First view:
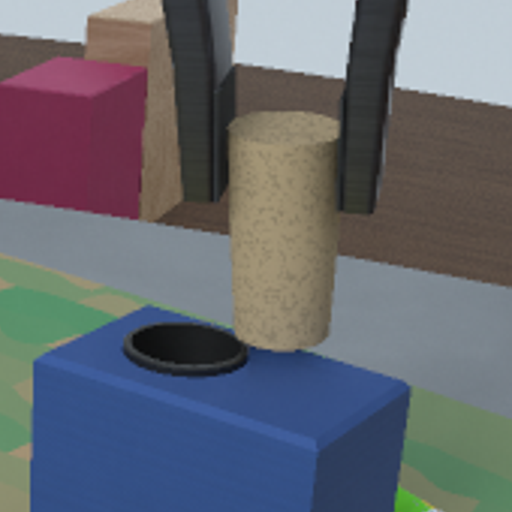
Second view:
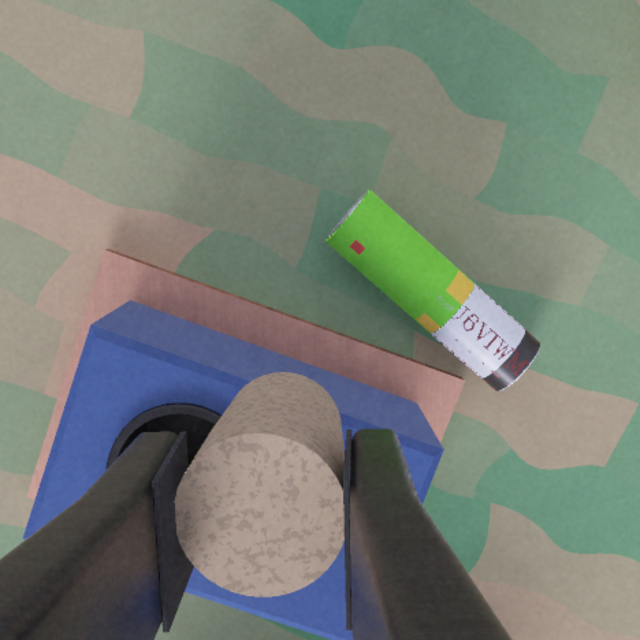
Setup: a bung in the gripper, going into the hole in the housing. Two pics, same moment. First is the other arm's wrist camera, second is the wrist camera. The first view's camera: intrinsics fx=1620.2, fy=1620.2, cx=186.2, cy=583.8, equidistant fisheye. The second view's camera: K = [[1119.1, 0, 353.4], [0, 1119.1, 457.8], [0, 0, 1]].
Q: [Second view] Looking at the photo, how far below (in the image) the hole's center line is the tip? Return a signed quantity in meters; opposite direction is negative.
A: -0.0092

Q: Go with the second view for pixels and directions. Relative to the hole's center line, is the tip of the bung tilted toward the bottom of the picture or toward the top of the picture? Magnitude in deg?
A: 4° up

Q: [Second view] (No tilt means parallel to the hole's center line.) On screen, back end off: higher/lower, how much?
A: Lower, 4°
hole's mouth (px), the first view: [186, 343]
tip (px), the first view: [281, 330]
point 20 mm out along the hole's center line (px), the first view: [193, 252]
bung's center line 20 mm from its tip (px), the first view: [284, 242]
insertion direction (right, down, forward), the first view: [-0.07, 0.86, 0.50]
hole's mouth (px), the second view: [180, 477]
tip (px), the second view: [283, 428]
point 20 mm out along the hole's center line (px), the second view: [167, 508]
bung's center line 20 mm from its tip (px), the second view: [274, 462]
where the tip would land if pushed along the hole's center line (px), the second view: [284, 425]
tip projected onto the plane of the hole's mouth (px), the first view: [280, 341]

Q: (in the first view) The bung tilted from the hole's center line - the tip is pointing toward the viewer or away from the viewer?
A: away
